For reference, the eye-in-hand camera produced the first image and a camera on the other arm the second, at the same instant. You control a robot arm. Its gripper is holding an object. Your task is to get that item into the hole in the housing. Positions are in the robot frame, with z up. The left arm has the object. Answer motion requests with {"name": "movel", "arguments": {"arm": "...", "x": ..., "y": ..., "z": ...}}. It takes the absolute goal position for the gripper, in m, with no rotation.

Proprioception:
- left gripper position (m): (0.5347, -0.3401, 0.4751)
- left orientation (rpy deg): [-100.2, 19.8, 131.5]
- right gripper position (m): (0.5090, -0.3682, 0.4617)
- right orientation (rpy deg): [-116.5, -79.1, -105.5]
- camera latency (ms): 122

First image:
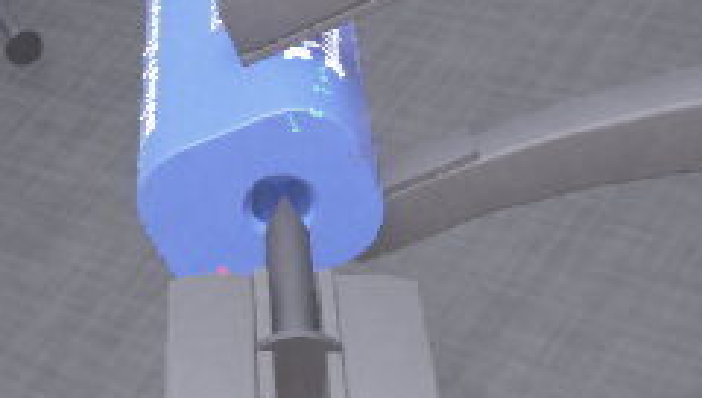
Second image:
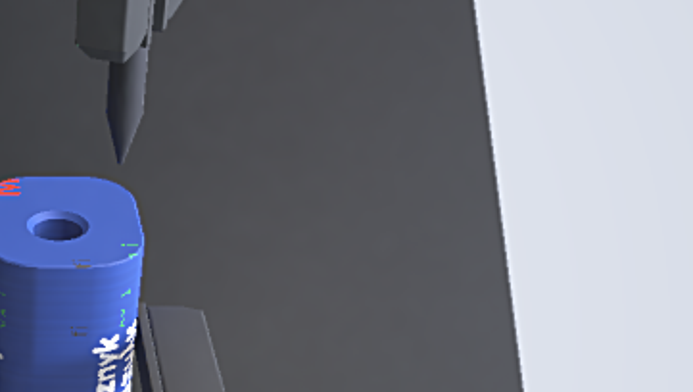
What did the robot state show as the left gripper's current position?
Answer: (0.5347, -0.3401, 0.4751)
